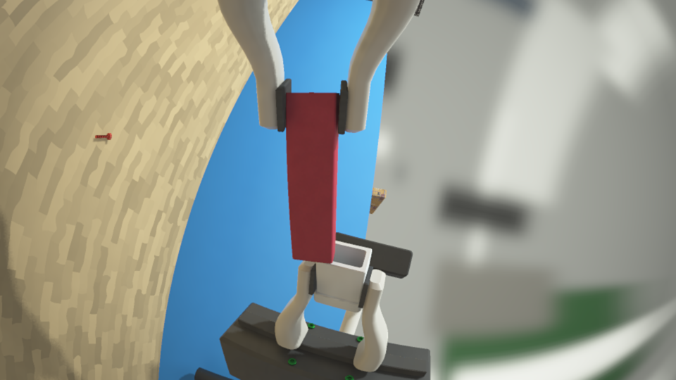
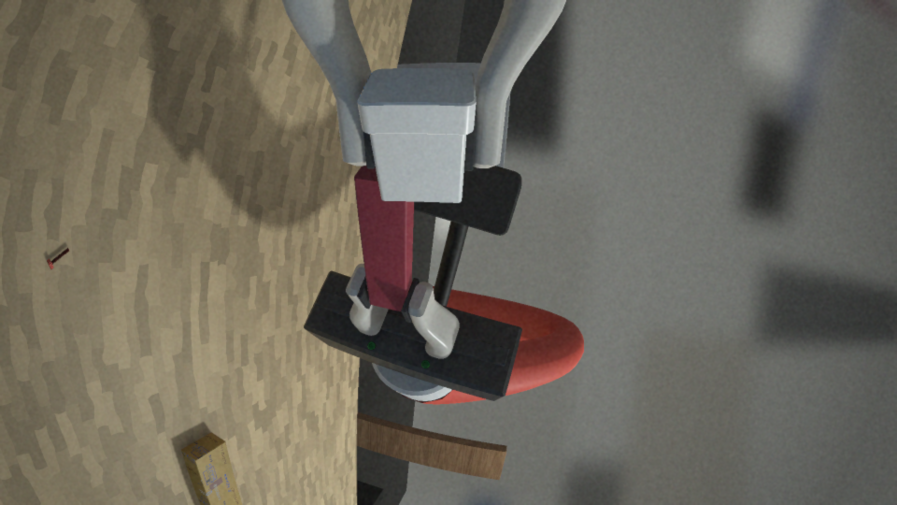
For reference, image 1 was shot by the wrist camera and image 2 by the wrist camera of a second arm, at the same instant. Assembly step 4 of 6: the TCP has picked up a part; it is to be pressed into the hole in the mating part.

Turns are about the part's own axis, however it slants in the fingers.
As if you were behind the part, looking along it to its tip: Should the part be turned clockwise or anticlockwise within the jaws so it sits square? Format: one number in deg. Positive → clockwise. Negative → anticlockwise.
-7.3
